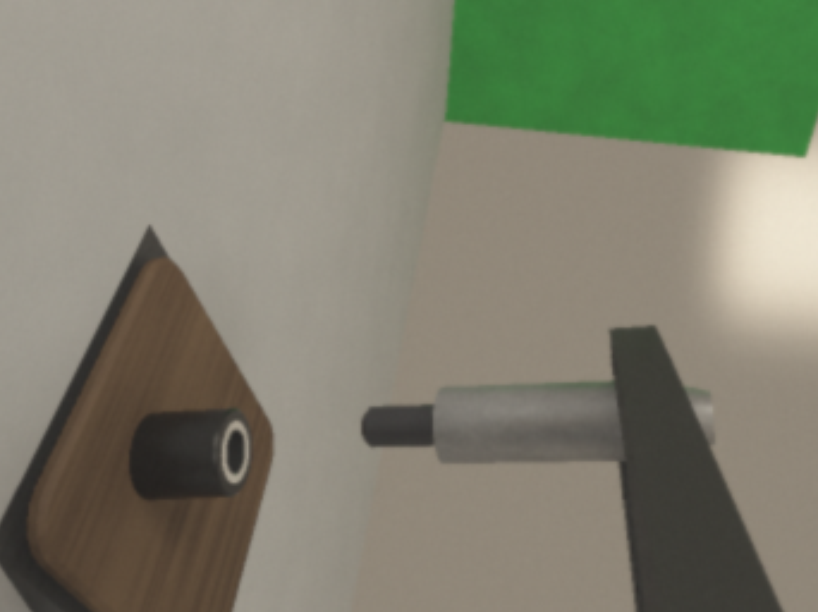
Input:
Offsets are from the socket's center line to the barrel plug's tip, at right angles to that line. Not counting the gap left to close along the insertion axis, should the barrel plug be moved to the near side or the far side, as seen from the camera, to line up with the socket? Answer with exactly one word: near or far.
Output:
near

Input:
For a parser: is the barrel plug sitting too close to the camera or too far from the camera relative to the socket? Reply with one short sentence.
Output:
It is too far from the camera.

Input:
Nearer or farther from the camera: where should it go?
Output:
nearer

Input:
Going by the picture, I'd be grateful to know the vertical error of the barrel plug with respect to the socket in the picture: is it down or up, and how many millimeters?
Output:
Up, 2.4 mm

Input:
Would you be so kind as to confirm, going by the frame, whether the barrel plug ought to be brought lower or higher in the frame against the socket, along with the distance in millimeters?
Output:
Lower, 2.4 mm

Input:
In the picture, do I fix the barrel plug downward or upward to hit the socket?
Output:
Fix it downward in the picture.

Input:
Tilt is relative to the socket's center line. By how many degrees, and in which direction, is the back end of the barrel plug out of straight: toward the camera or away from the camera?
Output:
4°, toward the camera
